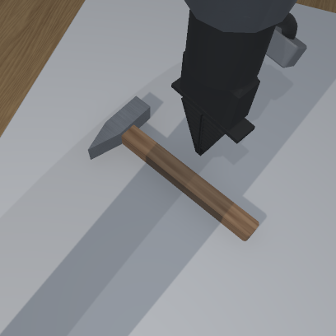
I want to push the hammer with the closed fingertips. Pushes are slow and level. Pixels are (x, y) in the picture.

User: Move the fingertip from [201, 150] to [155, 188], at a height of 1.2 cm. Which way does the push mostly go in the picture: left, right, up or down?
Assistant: left

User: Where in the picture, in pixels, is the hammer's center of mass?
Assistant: [129, 131]

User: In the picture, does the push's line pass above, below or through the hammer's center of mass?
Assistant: Below it

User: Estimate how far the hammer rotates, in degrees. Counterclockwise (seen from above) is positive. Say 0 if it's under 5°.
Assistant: -31
